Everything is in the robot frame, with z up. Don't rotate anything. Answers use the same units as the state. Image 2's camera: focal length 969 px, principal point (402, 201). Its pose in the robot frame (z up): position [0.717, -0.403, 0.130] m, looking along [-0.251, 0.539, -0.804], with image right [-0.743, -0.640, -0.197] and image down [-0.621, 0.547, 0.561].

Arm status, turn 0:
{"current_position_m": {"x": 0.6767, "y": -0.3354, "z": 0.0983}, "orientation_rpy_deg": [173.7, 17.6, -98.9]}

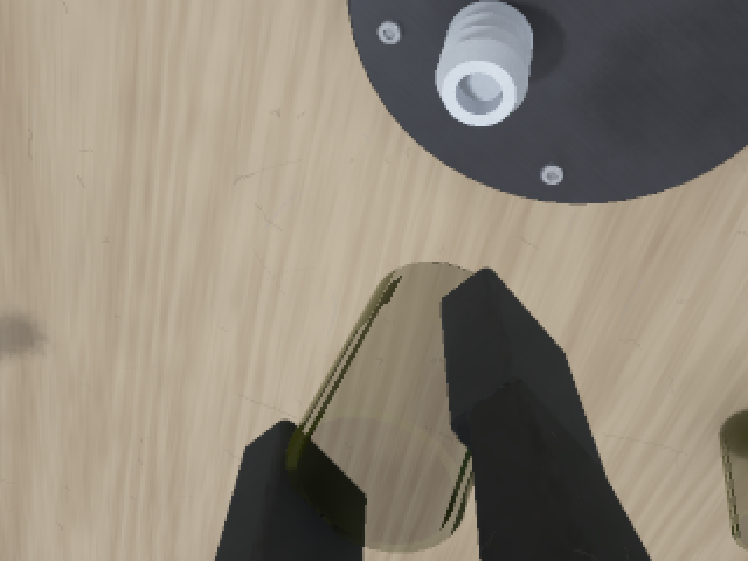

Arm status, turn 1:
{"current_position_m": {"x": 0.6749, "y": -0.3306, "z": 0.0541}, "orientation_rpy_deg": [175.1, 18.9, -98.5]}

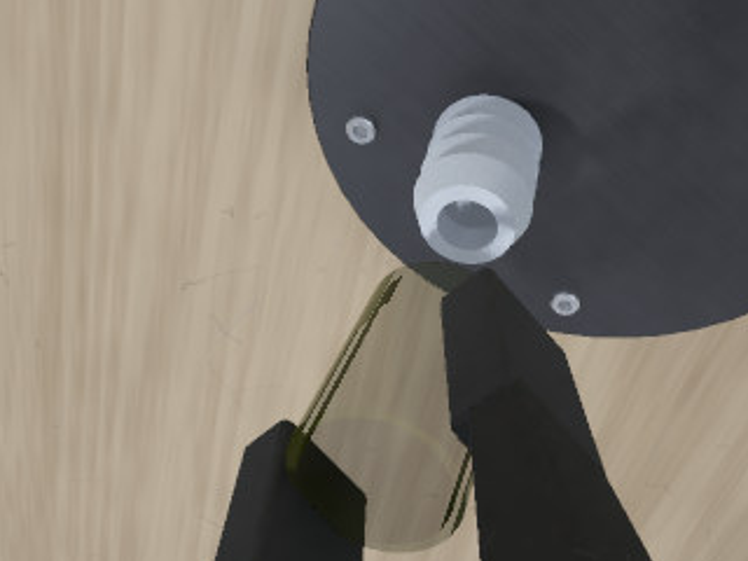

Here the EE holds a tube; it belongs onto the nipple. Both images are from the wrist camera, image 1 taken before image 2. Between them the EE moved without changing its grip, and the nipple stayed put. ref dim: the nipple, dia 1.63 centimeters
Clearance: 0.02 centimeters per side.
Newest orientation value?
[175.1, 18.9, -98.5]
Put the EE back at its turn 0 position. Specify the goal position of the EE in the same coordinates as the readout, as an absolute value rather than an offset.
{"x": 0.6767, "y": -0.3354, "z": 0.0983}
